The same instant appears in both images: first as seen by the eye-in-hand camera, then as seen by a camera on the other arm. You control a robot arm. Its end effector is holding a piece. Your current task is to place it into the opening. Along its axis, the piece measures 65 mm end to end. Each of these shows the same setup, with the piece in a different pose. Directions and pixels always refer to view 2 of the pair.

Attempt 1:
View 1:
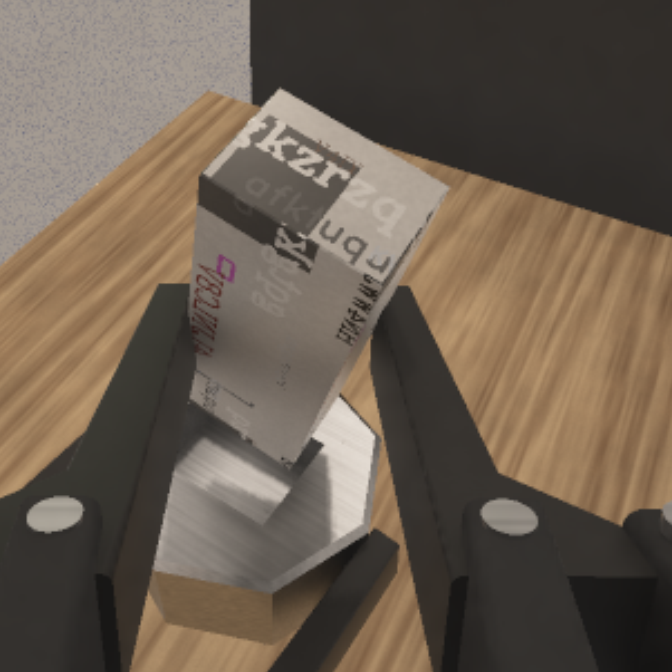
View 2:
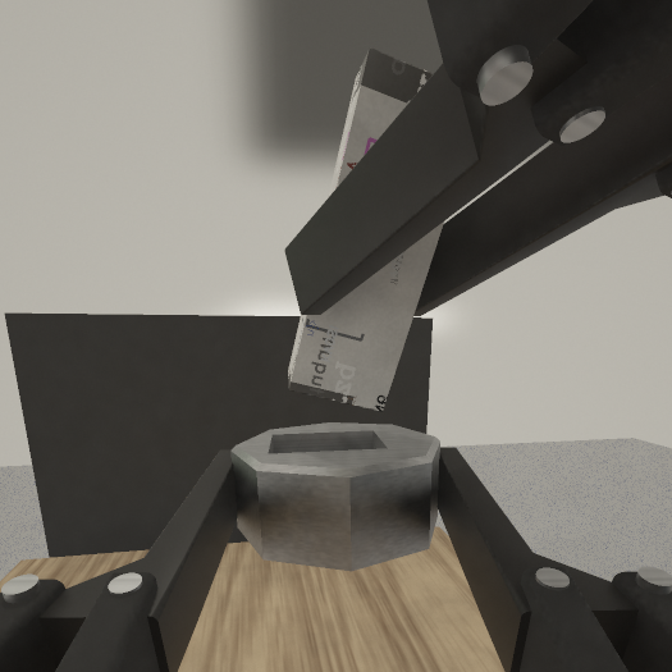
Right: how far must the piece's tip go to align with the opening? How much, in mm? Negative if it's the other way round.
-2.2
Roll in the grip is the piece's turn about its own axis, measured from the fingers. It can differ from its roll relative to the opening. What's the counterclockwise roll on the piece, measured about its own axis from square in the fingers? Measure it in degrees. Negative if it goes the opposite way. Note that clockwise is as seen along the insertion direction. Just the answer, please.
-32

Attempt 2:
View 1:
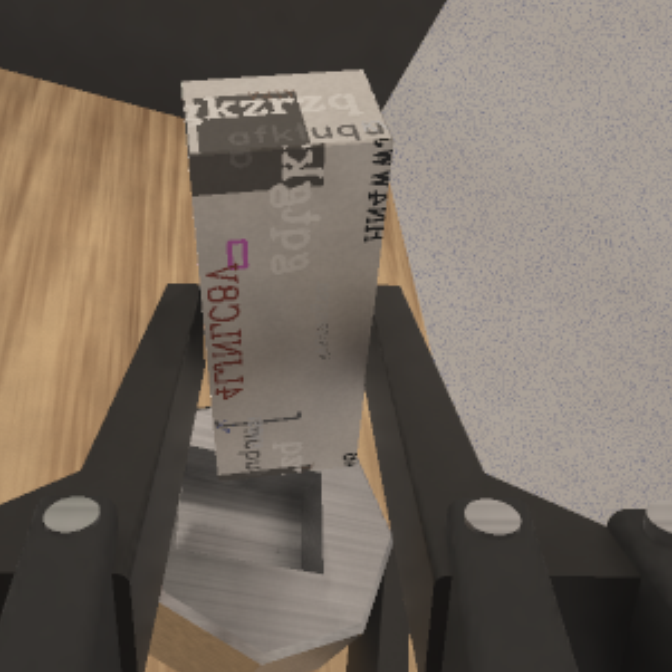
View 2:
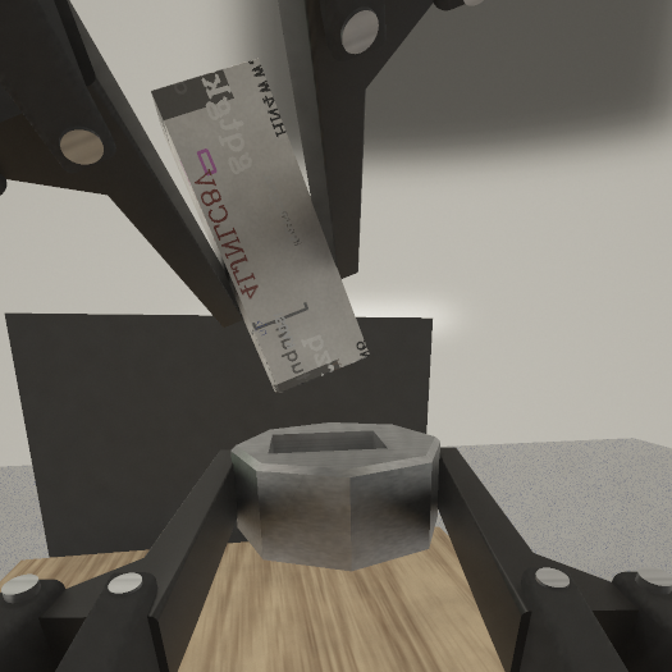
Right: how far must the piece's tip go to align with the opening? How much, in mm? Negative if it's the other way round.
0.9
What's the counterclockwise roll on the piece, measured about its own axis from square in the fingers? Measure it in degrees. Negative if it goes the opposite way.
8

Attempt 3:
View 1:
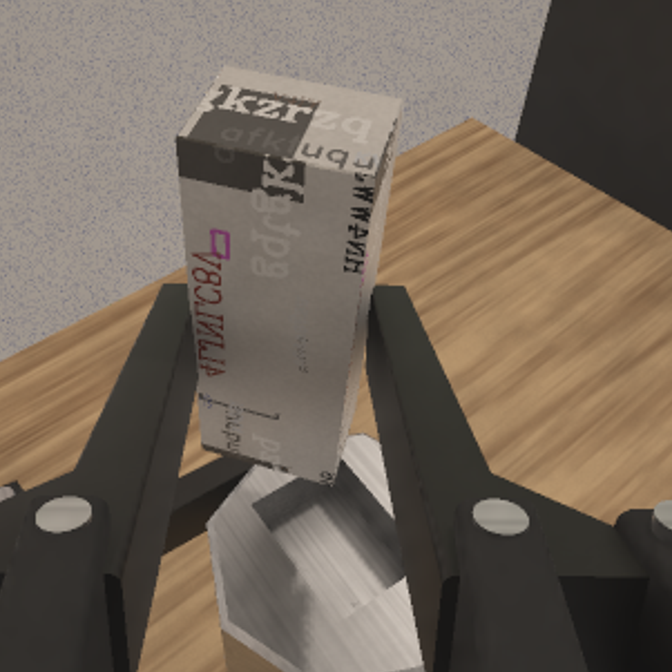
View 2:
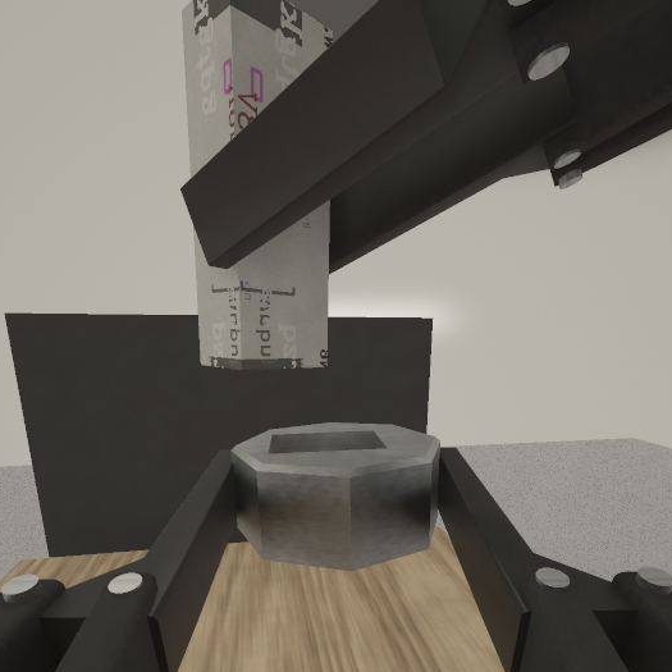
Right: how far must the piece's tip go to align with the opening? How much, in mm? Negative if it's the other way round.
13.4
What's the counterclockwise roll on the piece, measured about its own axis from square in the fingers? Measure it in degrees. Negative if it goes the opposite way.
-17

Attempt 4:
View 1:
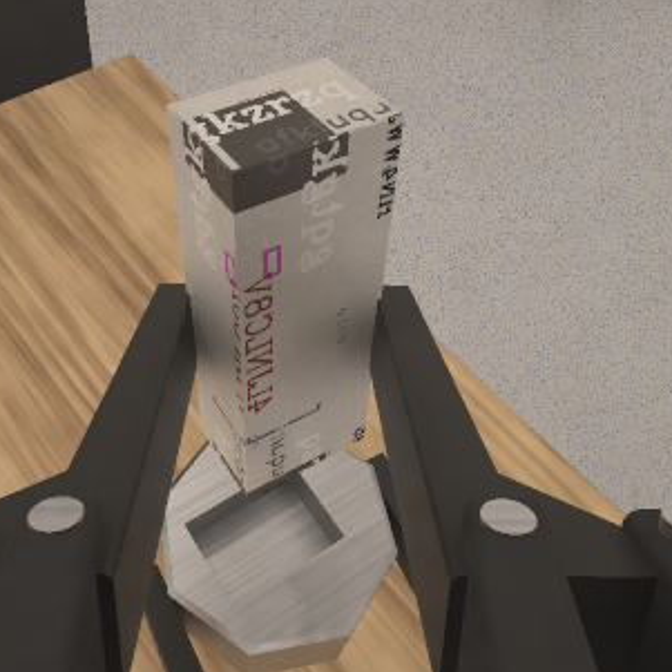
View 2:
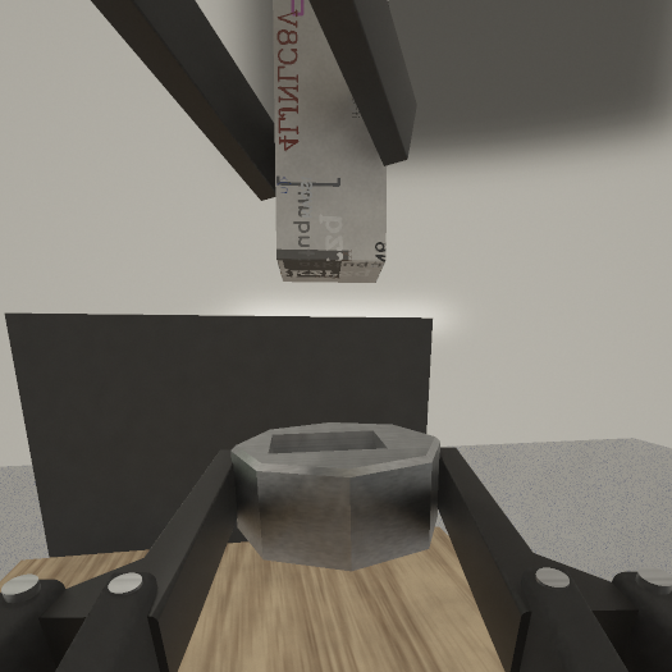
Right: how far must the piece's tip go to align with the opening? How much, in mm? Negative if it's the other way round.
-2.3
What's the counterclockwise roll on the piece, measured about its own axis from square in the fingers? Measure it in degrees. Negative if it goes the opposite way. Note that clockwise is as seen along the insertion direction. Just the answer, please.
32

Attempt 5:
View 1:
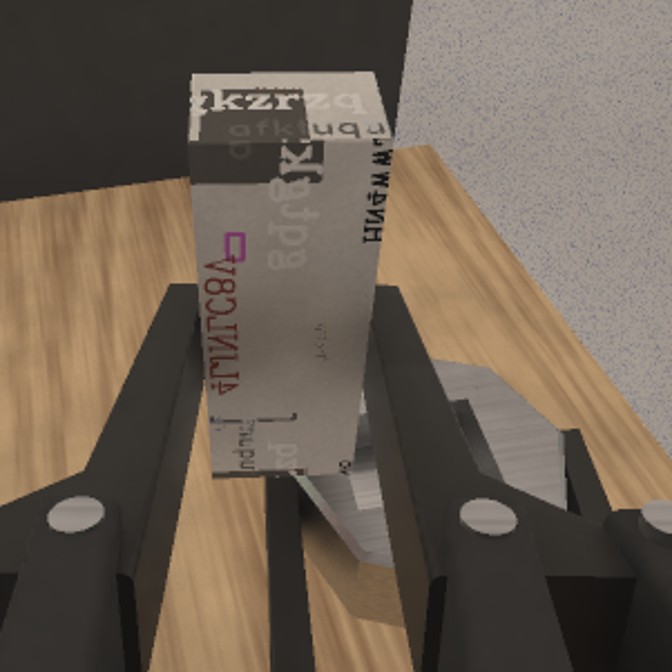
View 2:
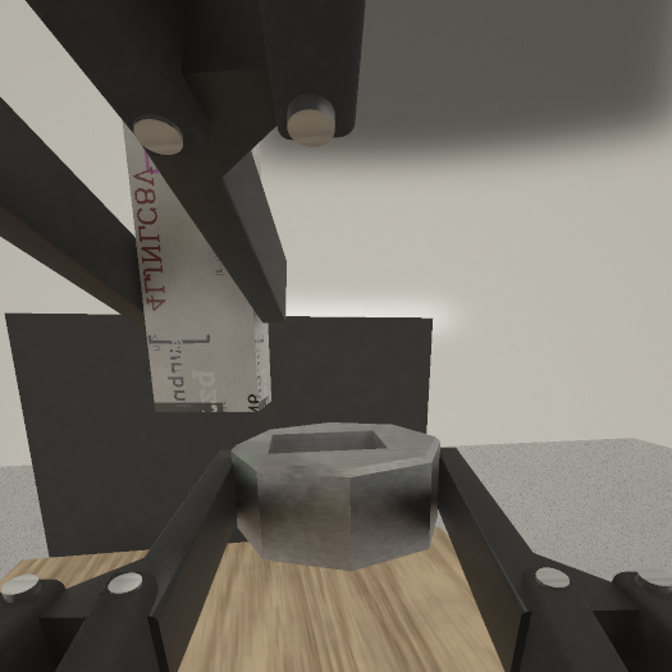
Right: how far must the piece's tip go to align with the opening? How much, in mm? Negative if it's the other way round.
25.6
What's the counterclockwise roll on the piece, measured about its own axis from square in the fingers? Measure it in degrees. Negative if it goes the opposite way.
3
